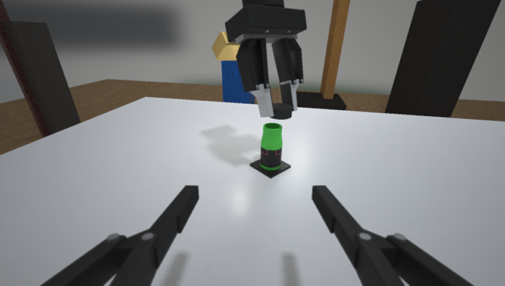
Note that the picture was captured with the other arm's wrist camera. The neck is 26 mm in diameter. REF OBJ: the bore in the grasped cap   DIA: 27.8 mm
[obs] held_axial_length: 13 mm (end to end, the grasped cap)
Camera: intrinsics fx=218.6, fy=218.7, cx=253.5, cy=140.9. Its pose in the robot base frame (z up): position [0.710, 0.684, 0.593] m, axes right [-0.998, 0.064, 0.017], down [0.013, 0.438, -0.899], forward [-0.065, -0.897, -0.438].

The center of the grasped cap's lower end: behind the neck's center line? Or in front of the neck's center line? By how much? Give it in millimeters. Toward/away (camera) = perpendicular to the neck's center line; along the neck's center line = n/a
Can't tell exactly from this view: somewhere between 3.0 mm in front and 12.0 mm behind. A closer look or another angle would help.
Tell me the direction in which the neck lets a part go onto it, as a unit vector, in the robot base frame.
[0.00, 0.00, -1.00]
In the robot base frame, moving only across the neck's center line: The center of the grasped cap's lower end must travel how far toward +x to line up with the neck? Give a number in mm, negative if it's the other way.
9.0
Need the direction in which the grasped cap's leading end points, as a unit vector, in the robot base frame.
[0.01, 0.01, -1.00]
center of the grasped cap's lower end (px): (279, 115)
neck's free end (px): (272, 125)
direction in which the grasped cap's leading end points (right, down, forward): [-0.03, 0.90, 0.43]
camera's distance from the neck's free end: 29.8 cm
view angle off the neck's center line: 68°
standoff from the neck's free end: 13.0 mm
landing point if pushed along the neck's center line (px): (278, 124)
